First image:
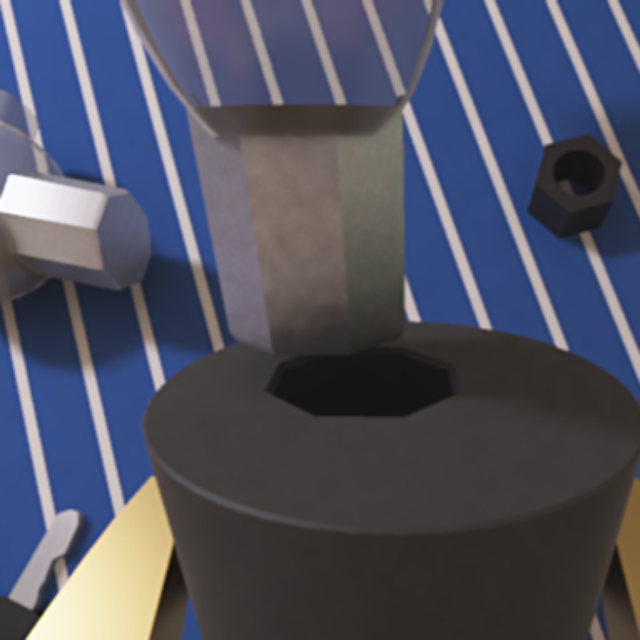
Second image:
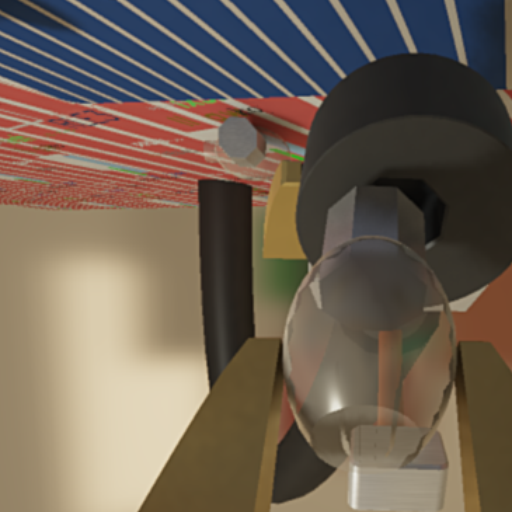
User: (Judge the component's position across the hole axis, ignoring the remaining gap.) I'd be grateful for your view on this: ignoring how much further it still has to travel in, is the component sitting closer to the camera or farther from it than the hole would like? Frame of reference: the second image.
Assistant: closer

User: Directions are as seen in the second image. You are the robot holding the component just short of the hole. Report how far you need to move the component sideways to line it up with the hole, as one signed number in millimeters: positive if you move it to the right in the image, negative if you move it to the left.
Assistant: +7 mm
